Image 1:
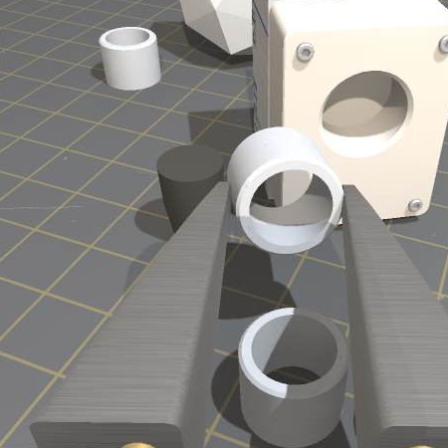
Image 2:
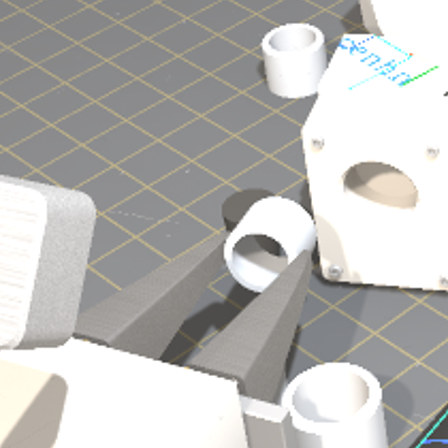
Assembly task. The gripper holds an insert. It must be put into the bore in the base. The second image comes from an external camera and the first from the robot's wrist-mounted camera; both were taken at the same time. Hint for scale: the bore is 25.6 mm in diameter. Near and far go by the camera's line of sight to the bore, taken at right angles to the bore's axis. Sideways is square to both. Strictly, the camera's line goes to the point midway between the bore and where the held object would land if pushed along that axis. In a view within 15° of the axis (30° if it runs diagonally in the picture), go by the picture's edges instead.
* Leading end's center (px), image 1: (276, 173)
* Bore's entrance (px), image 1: (366, 116)
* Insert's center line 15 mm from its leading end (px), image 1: (287, 199)
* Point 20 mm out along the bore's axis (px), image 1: (389, 154)
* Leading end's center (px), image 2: (280, 231)
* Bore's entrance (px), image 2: (378, 195)
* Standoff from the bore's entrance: 18.3 mm
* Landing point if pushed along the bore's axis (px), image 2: (296, 197)
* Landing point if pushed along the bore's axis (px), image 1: (264, 136)
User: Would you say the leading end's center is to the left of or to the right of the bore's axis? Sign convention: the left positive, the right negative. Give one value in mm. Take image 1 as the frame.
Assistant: 28.5
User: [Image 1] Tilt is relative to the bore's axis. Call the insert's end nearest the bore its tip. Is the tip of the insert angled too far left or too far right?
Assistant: Too far left
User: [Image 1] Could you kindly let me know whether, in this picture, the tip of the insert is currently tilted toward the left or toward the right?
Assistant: The tip is tilted toward the left.
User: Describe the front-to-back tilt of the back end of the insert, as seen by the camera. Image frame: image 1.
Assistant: Leaning toward the camera
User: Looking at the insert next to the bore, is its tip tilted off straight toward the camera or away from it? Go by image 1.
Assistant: Its tip is tilted off away from the camera.
